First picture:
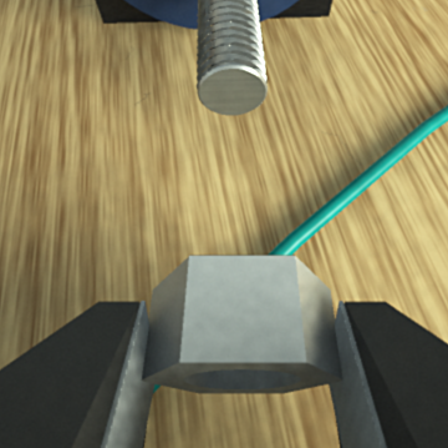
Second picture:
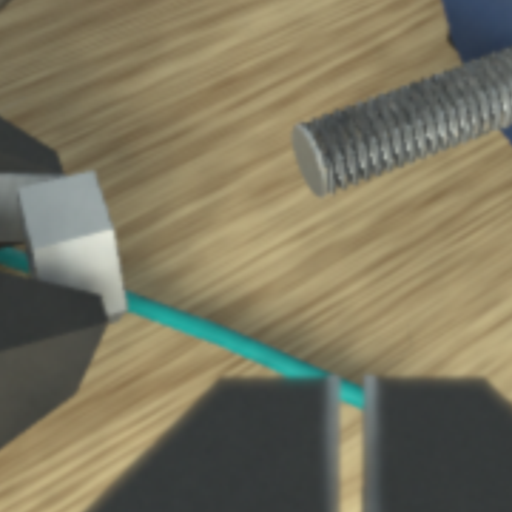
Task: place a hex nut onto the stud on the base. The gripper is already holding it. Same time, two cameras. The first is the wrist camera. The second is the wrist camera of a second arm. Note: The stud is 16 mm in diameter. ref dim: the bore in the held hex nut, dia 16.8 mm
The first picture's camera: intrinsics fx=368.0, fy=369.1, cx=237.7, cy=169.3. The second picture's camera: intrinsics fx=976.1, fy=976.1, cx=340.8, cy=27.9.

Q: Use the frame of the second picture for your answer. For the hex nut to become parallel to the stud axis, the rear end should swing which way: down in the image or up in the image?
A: down
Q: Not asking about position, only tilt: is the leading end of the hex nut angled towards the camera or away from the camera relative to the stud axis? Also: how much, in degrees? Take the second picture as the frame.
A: 3° away
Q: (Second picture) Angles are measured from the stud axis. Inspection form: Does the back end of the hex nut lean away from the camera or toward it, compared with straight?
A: The back end leans 3° toward the camera.
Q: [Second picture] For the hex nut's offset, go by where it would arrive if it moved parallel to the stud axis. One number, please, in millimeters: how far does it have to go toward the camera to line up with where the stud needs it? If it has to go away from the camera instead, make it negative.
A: +2 mm
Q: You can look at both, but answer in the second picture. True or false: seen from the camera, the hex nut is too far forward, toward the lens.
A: False
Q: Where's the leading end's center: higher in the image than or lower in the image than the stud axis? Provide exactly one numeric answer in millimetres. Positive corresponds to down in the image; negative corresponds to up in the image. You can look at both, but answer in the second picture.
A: 2
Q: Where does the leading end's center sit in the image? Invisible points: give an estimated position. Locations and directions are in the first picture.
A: [241, 287]
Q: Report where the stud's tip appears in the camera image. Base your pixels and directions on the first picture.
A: [232, 93]
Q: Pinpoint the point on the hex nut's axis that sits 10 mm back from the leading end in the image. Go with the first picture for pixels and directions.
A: [242, 353]
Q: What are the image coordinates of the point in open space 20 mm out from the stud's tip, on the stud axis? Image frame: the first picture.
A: [236, 172]
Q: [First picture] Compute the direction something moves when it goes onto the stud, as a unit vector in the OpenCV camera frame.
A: [-0.05, -0.85, 0.53]
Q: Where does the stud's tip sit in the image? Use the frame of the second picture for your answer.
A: [306, 161]
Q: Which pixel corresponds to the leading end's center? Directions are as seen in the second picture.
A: [107, 246]
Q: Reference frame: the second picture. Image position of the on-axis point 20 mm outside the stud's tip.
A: [211, 197]
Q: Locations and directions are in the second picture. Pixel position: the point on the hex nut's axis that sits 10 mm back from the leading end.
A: [52, 261]
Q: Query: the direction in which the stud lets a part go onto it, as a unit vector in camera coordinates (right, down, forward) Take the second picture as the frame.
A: [0.89, -0.29, 0.34]
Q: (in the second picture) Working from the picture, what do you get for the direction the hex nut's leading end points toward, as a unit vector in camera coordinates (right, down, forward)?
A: [0.91, -0.18, 0.38]
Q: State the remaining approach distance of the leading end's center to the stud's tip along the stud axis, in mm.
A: 41 mm
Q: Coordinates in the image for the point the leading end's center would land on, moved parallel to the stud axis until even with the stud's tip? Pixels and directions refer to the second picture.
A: [307, 171]
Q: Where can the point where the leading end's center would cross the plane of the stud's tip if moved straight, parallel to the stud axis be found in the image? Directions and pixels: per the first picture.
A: [232, 103]
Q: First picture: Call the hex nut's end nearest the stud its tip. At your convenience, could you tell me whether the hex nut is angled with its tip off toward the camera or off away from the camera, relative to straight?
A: Away
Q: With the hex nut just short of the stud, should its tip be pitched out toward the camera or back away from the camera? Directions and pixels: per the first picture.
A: Out toward the camera
